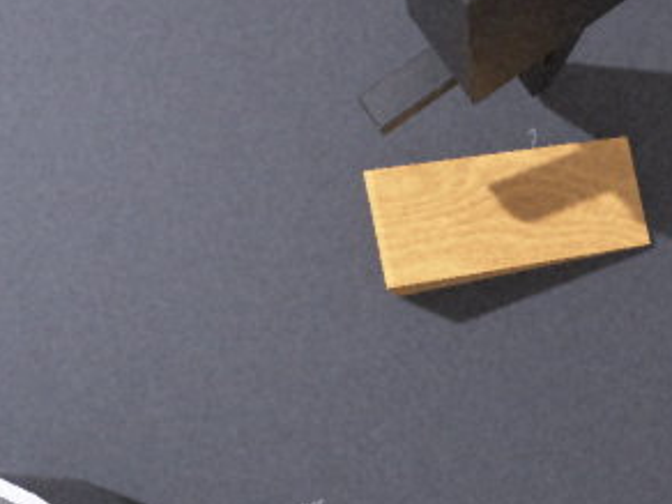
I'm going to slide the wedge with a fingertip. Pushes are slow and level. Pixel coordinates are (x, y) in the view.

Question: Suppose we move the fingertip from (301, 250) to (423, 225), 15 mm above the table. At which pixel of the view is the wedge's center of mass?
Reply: (478, 219)

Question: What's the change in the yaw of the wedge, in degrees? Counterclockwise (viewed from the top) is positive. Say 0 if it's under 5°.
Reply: 0
